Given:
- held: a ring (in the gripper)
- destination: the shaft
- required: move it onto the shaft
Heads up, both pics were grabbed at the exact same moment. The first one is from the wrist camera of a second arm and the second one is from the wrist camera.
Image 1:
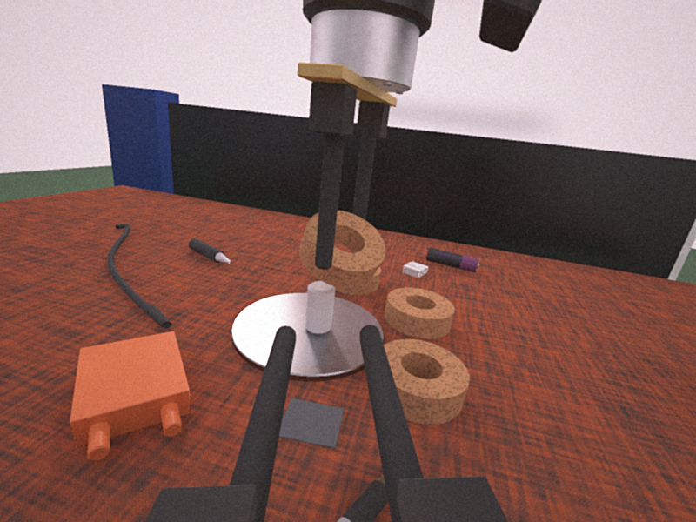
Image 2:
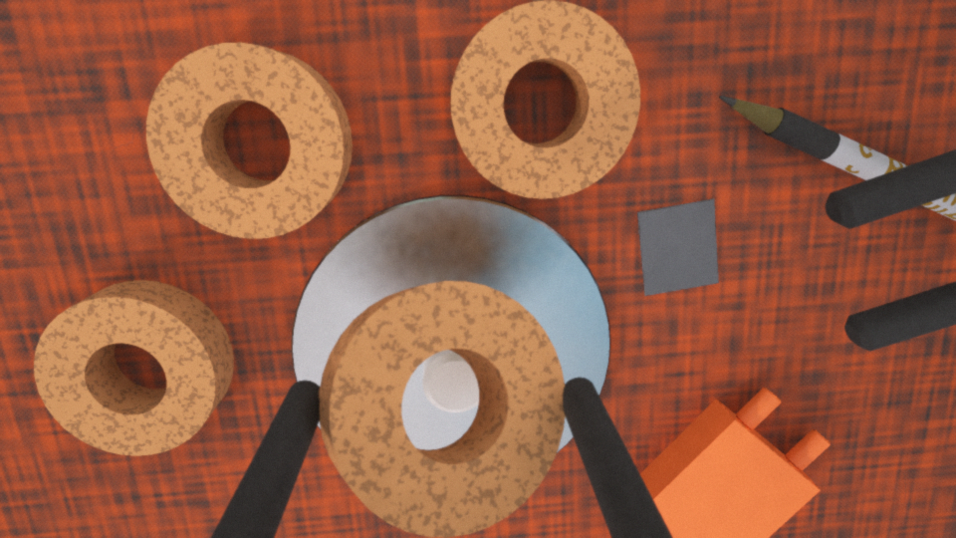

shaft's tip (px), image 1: (321, 285)
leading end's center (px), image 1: (338, 256)
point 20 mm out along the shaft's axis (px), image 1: (324, 260)
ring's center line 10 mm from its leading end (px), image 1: (342, 247)
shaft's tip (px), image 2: (456, 385)
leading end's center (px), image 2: (432, 397)
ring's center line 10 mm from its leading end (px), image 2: (444, 401)
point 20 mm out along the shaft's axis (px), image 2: (457, 420)
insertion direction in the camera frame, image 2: [-0.06, -0.28, 0.96]
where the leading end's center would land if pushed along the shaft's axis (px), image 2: (433, 360)
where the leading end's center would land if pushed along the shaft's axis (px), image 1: (335, 285)

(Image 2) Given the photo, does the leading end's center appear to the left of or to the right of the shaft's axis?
left

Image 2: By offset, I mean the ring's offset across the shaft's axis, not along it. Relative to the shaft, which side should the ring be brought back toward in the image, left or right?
Right

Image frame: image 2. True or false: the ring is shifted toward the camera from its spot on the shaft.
True

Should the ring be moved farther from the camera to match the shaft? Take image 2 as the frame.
Yes

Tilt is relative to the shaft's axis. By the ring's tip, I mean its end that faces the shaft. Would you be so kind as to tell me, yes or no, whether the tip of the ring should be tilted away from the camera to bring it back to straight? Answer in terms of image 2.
No

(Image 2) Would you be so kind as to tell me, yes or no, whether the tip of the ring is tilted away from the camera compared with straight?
Yes

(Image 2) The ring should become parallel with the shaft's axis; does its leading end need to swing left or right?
right
